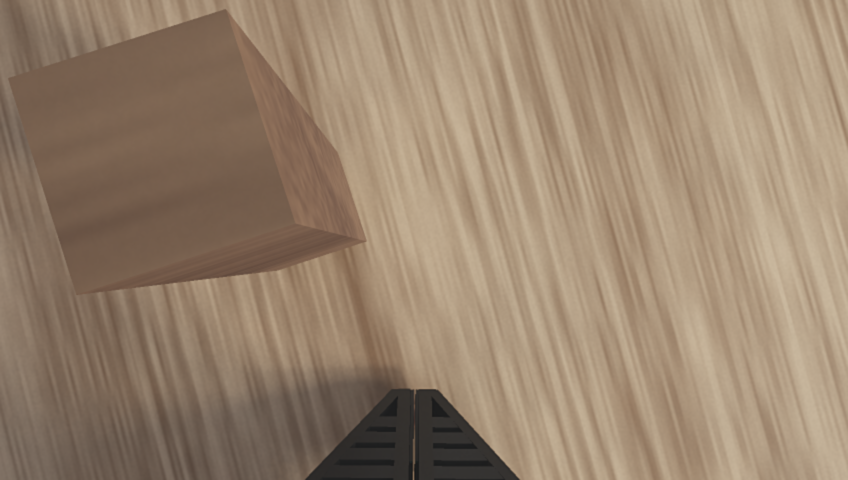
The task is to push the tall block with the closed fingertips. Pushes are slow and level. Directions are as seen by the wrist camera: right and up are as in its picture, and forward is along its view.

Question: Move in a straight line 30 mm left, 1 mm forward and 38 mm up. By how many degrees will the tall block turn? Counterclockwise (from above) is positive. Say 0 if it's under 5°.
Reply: -25

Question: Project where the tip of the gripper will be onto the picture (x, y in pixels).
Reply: [288, 249]

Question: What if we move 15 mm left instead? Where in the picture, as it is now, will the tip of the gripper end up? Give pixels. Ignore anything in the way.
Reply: [353, 408]
